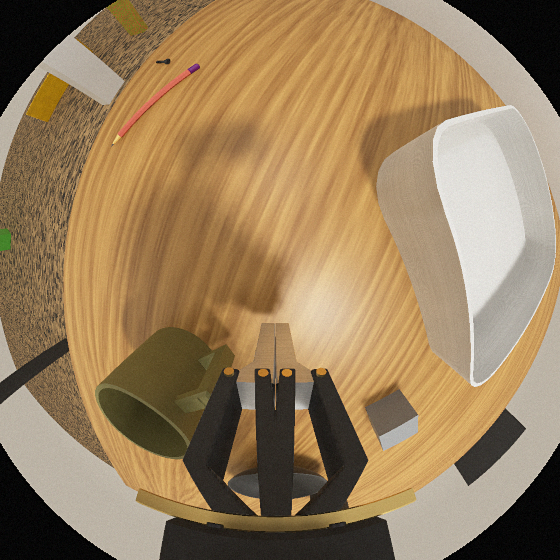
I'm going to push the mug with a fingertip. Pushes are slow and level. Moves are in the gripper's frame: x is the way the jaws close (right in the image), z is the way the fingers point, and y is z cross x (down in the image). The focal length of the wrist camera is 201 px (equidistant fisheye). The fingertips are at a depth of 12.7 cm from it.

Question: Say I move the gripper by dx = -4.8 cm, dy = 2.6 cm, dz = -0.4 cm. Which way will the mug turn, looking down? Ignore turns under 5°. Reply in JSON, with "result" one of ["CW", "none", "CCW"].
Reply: {"result": "none"}

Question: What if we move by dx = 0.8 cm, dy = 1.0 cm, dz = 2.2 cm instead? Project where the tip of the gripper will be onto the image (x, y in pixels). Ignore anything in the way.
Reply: (285, 329)

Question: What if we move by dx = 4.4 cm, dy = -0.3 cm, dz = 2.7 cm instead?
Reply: (331, 312)

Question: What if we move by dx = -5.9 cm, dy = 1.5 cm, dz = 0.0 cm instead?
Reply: (193, 350)

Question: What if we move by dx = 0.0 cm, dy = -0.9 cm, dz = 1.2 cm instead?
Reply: (275, 316)

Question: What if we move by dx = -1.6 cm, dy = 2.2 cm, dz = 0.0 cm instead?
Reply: (252, 361)
